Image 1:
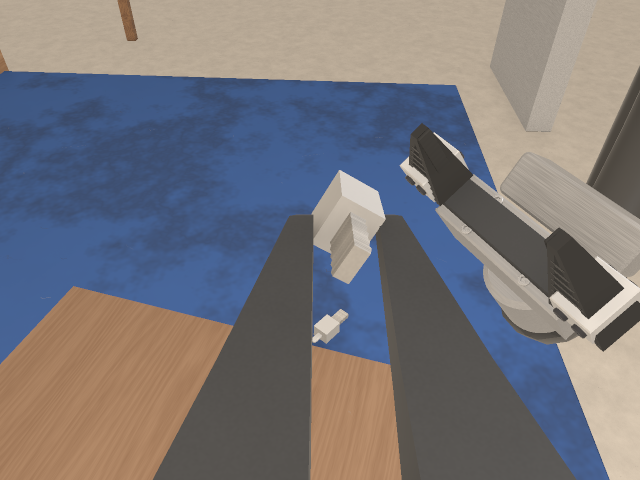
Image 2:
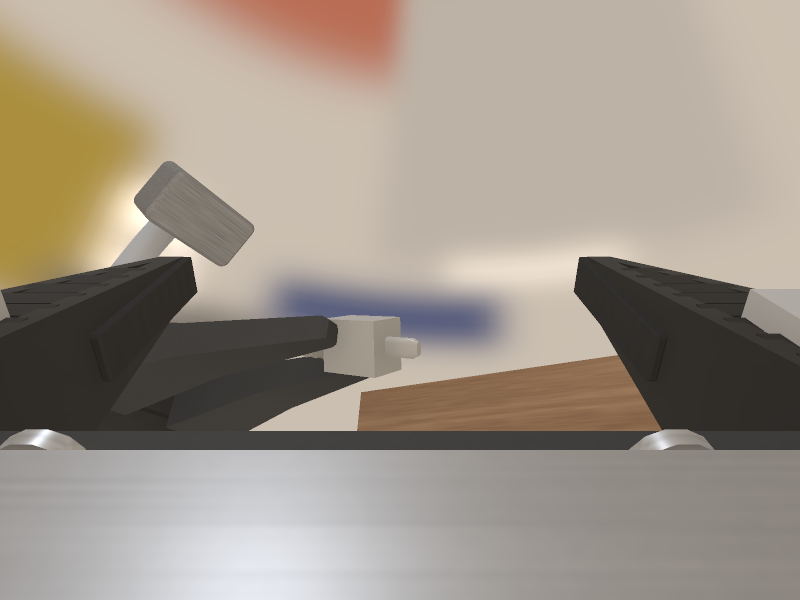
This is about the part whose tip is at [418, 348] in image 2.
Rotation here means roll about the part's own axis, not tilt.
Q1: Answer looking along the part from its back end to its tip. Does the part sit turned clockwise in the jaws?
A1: yes
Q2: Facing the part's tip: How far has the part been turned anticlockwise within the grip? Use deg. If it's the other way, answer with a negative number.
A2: +30
